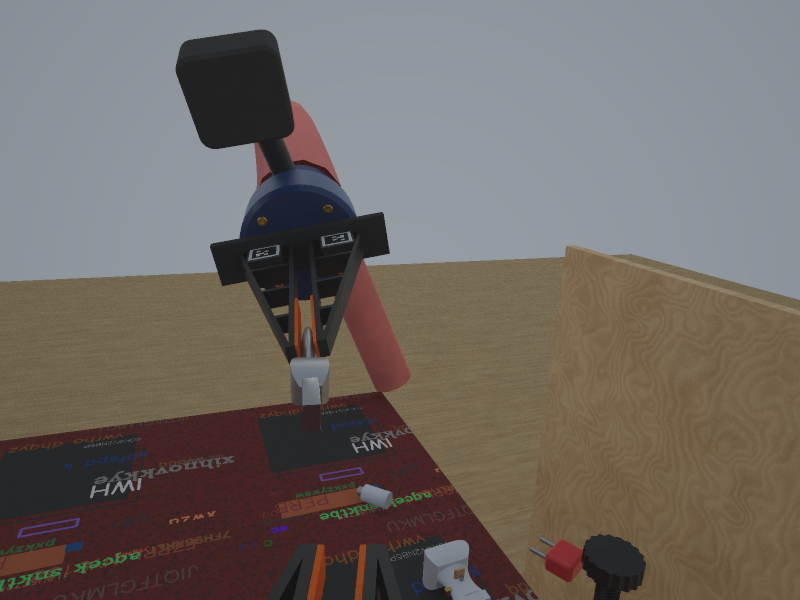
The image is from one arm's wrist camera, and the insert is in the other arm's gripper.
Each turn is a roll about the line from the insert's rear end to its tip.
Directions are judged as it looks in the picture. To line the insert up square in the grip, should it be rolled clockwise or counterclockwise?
Counterclockwise
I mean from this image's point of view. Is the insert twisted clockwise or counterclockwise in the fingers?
Clockwise
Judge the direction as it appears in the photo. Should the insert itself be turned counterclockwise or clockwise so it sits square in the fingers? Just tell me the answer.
Counterclockwise
